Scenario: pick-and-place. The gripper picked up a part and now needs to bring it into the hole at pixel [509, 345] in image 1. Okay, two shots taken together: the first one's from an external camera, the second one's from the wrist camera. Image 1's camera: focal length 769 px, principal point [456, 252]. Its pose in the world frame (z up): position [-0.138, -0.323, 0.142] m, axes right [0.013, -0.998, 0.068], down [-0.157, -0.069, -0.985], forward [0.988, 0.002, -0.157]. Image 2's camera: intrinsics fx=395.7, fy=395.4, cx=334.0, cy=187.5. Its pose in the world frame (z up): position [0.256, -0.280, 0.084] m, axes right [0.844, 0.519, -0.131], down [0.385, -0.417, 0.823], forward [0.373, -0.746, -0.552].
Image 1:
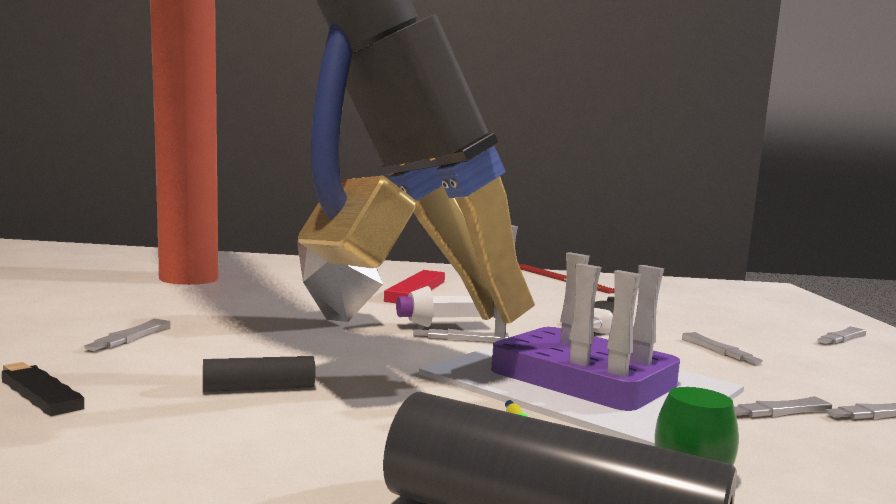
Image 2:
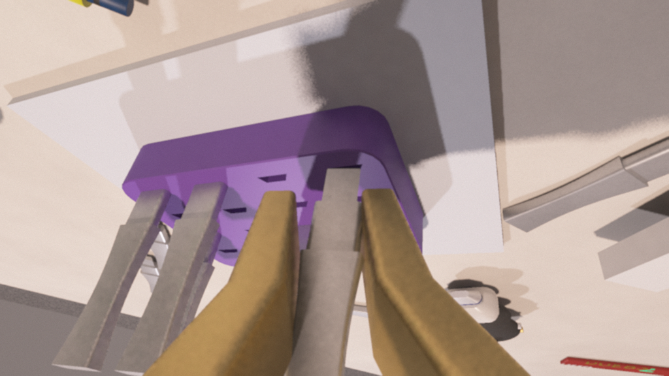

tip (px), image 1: [500, 336]
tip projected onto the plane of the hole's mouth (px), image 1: [499, 346]
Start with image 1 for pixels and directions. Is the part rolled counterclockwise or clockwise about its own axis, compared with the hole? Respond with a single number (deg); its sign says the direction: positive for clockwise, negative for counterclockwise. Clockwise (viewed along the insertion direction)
12
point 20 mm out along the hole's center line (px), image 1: [512, 311]
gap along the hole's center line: 5.7 mm
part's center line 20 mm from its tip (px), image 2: [334, 241]
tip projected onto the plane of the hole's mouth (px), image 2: [347, 153]
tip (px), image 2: [344, 171]
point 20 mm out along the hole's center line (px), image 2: [337, 234]
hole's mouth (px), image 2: [346, 169]
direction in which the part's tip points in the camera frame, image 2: [0.13, -0.81, 0.57]
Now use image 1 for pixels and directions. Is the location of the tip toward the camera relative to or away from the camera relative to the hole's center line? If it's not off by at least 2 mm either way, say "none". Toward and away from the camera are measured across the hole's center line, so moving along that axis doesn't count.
toward
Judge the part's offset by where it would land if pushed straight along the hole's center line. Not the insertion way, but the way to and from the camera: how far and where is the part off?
4.2 mm too close to the camera
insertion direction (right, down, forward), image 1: [-0.07, 0.99, 0.16]
